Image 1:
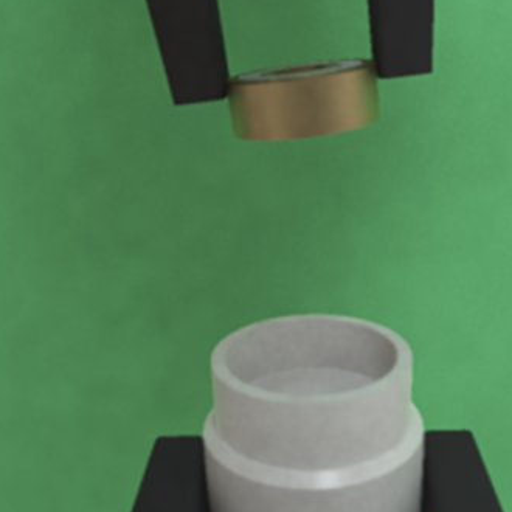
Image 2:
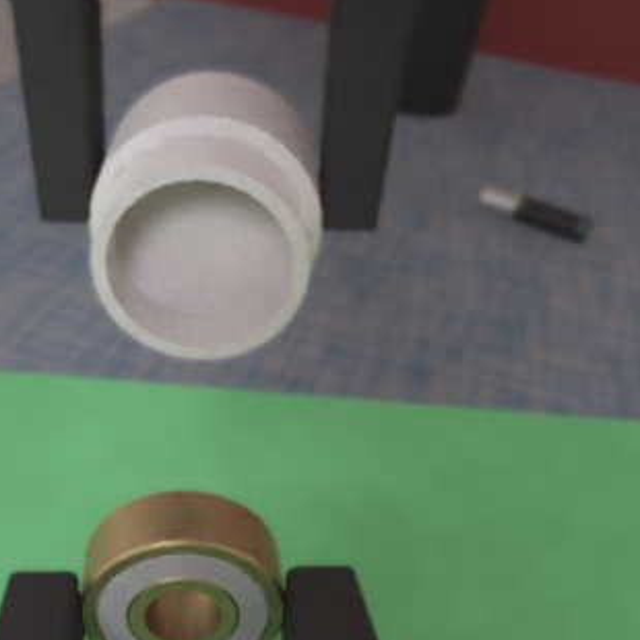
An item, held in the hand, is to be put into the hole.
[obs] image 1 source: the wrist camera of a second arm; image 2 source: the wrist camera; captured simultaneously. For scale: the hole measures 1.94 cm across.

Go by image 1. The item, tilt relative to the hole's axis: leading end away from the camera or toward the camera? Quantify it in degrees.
Away, 1°
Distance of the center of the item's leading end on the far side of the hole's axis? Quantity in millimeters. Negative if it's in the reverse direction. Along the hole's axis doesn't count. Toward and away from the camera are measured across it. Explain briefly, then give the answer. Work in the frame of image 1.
Image 1: leading end at (306, 124), hole at (311, 353)
Image 2: leading end at (182, 564), hole at (199, 268)
Let g be the gap along the axis, d the offset away from image 1's camera, and s the offset to the right in image 1
s ≈ 0.1 mm
In image 1 it looks 28.9 mm out along the axis: 0.9 g + 0.44 d = 28.9
In image 2 it looks 28.1 mm out along the axis: 0.49 g + 0.87 d + 0.11 s = 28.1
Solving: g = 22.5 mm, d = 19.6 mm
Answer: 19.6
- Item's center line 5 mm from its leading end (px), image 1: (301, 83)
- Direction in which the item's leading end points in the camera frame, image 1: [0.12, 0.92, 0.38]
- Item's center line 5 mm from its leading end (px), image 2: (182, 603)
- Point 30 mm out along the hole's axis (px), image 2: (172, 457)
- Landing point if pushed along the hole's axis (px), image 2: (198, 420)
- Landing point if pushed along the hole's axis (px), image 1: (310, 290)
